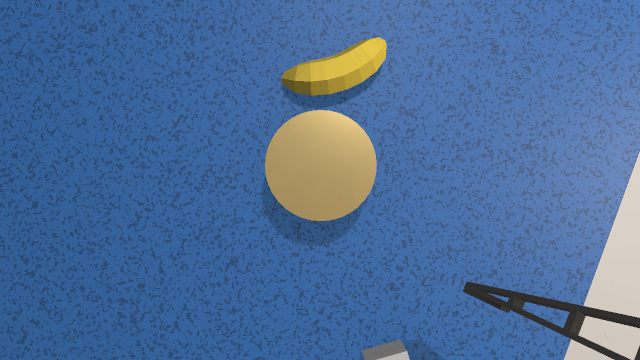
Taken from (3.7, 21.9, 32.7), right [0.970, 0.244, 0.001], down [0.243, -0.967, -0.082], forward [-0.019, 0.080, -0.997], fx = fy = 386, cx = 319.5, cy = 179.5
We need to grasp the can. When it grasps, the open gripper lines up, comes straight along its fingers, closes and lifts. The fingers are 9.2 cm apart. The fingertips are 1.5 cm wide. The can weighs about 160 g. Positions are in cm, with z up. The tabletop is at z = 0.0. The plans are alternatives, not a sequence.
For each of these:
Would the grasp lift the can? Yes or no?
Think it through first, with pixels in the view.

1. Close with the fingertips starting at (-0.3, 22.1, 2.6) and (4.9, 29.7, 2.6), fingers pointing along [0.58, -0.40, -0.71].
Open fingertips: (270, 195) and (358, 118)
Their height above the table: 2.6 cm
Way in: clear.
The fingers overlap it by 2.1 cm from their tips.
Width at the pads: 8.3 cm
Once gripped, the pads press on it about 5° from head-on.
Weight: about 160 g
Center of mass: (320, 167)
The pads can hold that.
Answer: Yes

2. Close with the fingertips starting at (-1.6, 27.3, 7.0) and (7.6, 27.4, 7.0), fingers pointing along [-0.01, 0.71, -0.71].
Open fingertips: (263, 113) and (396, 145)
Their height above the table: 7.0 cm
Way in: clear.
Between the pads: nothing. They close 4.3 cm to the side of it.
Answer: No
